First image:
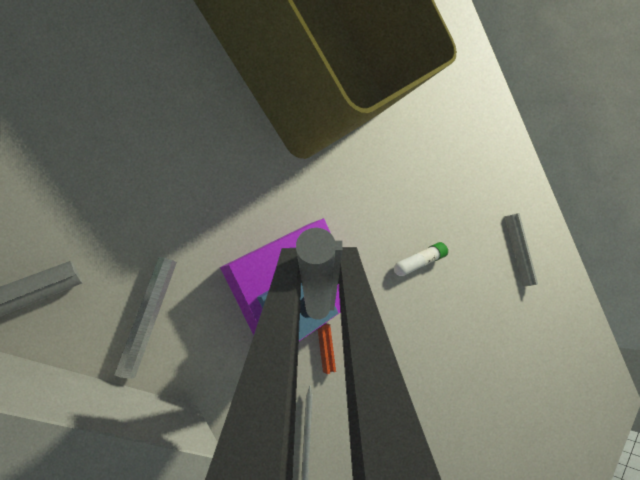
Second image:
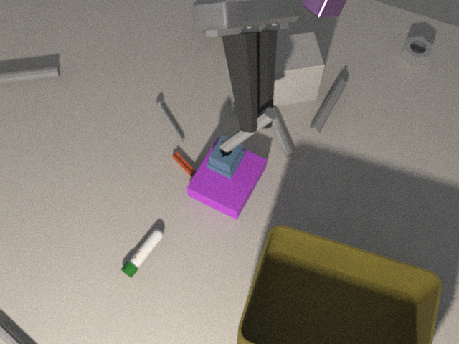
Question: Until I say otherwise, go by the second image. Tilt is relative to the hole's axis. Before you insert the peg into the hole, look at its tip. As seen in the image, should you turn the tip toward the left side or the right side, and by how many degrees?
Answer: The right side, 33.8 degrees
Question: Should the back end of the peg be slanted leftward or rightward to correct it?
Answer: It should be slanted leftward.
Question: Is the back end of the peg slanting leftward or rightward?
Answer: It slants rightward.
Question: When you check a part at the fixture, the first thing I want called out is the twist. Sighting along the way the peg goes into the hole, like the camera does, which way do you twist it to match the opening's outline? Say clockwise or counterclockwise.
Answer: counterclockwise
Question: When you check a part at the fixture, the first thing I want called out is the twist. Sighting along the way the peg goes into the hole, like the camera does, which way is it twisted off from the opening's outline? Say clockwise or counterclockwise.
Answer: clockwise
